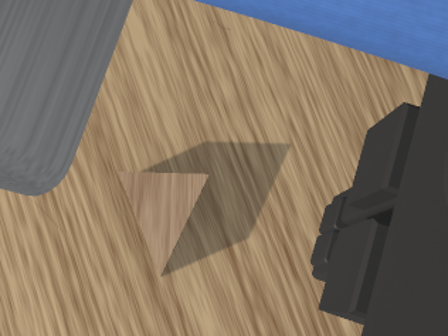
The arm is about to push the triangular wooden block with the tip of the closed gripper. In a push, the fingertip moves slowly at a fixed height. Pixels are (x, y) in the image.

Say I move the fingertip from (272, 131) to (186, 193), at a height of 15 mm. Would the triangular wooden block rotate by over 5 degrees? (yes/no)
no
